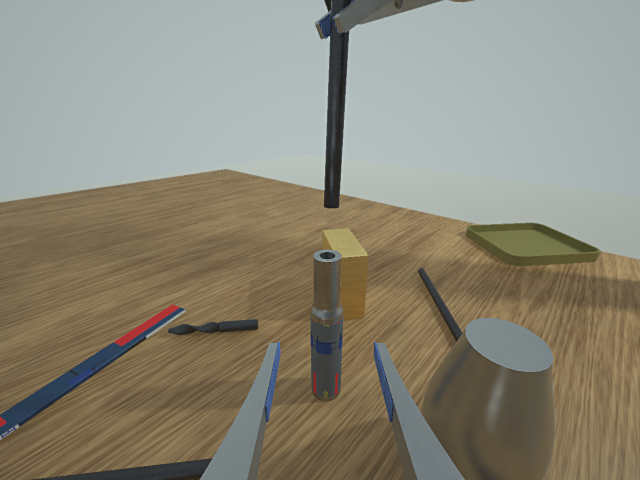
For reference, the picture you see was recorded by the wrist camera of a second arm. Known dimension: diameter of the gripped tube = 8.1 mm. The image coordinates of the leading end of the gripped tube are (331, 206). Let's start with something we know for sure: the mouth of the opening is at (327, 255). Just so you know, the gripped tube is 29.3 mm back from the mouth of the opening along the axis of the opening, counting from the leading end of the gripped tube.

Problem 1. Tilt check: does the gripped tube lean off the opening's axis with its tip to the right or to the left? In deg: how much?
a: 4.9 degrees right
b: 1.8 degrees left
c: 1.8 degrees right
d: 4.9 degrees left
b

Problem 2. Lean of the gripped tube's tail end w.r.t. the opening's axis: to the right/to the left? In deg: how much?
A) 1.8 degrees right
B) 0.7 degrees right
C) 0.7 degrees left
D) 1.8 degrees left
A

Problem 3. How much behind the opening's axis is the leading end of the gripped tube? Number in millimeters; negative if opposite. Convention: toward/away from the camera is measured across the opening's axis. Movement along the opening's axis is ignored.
-1.7
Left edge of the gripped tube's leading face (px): (323, 206)
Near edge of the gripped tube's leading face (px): (331, 208)
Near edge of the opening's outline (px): (327, 259)
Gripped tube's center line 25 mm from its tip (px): (333, 156)
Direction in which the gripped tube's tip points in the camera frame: [-0.03, 0.92, 0.38]
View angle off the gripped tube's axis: 74.2 degrees
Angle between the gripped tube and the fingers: 55.7 degrees
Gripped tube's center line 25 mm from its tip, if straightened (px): (332, 156)
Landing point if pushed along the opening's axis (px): (330, 256)
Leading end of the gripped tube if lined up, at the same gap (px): (328, 205)
